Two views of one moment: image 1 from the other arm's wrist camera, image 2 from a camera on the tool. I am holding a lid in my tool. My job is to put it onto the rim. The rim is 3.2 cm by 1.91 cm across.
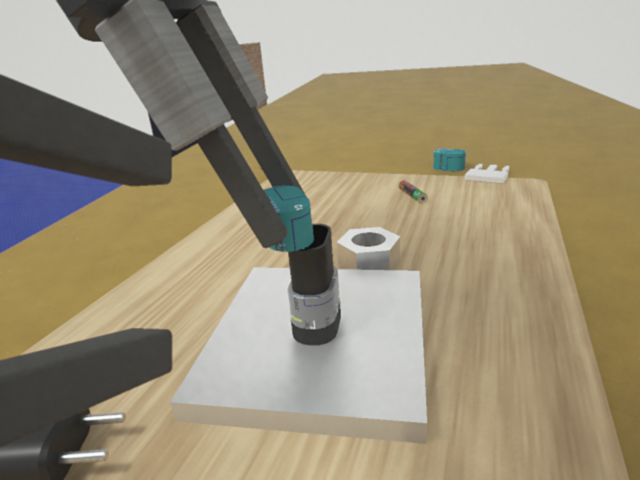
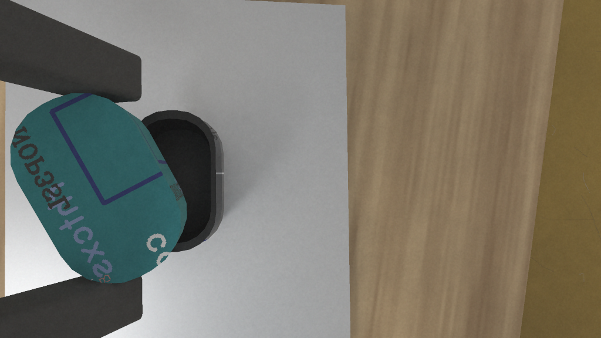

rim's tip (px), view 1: (309, 236)
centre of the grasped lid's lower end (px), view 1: (286, 235)
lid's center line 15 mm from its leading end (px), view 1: (283, 207)
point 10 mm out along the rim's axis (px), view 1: (308, 217)
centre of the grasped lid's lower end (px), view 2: (119, 184)
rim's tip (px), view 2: (173, 180)
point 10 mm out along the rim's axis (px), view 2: (168, 180)
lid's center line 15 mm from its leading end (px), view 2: (103, 187)
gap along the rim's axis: 0.6 mm
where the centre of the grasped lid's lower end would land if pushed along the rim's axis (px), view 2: (119, 184)
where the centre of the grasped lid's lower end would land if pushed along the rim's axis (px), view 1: (286, 236)
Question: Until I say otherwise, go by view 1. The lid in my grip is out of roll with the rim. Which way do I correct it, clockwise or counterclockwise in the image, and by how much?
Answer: Clockwise, by 28°.
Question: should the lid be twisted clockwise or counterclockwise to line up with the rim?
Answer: clockwise
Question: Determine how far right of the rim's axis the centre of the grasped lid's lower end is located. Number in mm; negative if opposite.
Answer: -11.2
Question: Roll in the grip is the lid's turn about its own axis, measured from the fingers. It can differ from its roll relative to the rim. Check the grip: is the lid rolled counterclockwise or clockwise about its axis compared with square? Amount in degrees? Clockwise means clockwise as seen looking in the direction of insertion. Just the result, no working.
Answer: counterclockwise, 28°
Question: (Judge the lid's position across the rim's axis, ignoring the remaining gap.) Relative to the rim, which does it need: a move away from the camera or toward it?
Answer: toward
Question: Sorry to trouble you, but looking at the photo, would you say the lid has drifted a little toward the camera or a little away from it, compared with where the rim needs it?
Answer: away
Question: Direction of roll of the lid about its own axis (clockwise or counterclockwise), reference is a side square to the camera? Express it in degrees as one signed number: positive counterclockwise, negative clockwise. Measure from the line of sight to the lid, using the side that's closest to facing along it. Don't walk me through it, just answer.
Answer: 11
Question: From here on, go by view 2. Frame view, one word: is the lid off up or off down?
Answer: down
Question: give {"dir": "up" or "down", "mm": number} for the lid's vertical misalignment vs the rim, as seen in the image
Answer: {"dir": "down", "mm": 0.9}
